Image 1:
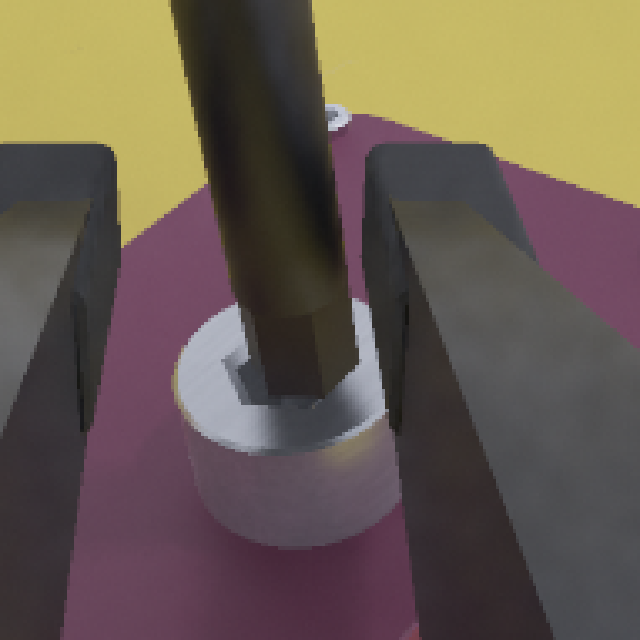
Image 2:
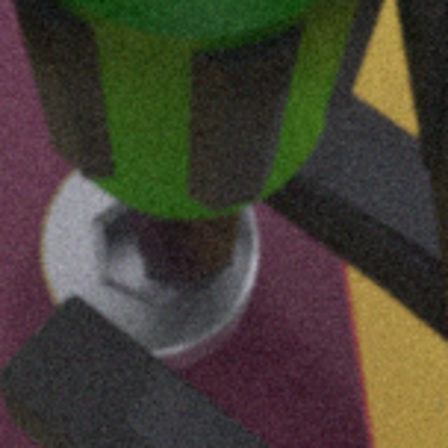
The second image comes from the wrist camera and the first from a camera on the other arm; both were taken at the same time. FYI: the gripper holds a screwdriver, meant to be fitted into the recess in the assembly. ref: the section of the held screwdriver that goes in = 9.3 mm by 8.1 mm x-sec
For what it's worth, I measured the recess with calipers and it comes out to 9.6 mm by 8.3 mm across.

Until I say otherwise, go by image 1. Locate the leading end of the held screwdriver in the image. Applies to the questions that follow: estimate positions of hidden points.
(305, 366)

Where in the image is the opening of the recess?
(288, 363)

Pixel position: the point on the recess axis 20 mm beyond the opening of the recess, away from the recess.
(257, 177)

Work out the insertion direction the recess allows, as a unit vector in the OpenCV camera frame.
[0.14, 0.77, 0.62]

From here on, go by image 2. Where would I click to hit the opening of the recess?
(149, 244)

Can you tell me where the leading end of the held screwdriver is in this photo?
(184, 247)

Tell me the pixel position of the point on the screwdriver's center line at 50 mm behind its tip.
(187, 125)

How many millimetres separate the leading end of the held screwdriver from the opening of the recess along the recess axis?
2.3 mm

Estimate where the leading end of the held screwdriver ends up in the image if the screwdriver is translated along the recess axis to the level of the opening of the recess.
(184, 251)

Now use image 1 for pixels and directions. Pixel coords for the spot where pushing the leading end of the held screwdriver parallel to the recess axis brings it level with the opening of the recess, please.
(308, 386)

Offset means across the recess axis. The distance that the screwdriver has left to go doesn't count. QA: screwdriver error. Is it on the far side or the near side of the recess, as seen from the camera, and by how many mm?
Near side, 3.1 mm

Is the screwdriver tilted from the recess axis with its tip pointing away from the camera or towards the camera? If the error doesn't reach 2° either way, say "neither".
neither

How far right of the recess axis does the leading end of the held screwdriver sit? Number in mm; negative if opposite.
1.4

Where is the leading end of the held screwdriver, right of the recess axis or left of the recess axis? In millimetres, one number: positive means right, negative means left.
1.4

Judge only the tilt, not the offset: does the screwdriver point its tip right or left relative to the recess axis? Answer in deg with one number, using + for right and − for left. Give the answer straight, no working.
0.9

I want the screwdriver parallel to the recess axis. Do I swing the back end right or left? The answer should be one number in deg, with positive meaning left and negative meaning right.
-0.9

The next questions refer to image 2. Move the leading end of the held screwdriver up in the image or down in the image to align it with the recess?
up

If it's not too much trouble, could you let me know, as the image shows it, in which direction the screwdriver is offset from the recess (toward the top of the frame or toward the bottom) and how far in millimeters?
Toward the bottom of the frame, 0.7 mm

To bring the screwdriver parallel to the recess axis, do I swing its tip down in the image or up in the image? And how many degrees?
down, 1.3°
